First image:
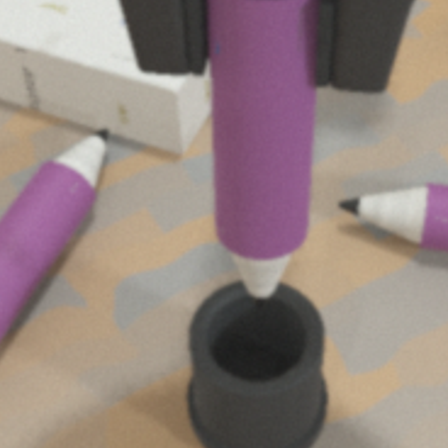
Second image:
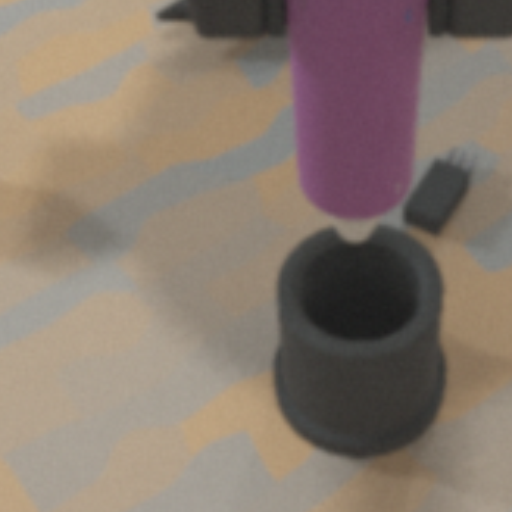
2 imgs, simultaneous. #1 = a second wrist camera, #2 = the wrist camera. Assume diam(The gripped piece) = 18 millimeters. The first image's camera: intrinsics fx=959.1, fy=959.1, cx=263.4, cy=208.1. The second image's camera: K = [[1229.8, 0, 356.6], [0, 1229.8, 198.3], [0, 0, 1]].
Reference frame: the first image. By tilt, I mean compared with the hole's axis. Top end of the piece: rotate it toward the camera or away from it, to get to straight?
Toward
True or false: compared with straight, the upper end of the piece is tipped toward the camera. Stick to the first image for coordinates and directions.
False
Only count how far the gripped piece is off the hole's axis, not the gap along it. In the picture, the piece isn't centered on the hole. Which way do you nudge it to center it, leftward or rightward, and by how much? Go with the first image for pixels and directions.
Leftward, 0.9 mm
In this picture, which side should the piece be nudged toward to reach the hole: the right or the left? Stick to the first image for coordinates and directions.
It should be nudged toward the left.
